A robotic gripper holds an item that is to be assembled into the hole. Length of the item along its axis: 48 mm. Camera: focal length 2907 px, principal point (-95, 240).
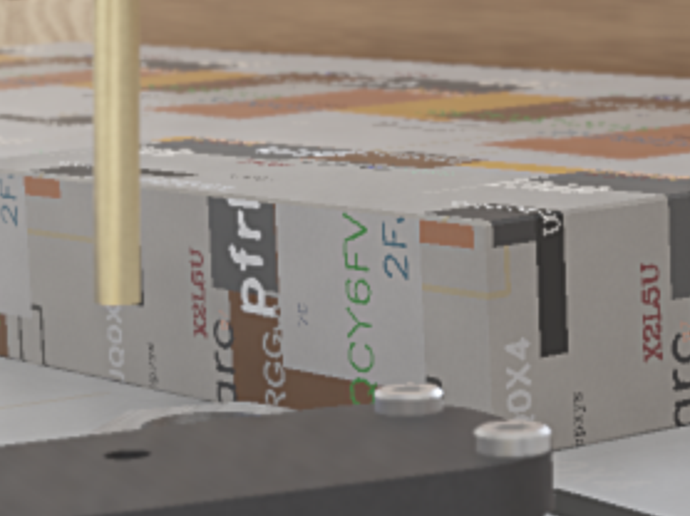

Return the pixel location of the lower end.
(116, 301)

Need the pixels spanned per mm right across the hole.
11.0

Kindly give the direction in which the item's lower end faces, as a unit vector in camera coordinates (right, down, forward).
[0.01, 0.99, 0.12]

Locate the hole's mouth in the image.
(127, 454)

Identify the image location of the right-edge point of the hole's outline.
(151, 453)

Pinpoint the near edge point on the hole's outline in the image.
(127, 459)

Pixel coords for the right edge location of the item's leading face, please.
(140, 301)

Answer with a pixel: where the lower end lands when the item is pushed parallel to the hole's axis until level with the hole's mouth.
(125, 467)

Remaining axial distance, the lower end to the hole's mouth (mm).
15.0 mm

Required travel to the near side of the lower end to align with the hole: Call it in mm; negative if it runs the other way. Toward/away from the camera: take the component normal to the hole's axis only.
-5.6

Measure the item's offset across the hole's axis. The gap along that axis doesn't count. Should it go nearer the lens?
No

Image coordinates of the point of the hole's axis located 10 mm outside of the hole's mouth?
(121, 346)

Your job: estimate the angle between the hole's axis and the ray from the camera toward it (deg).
78 degrees
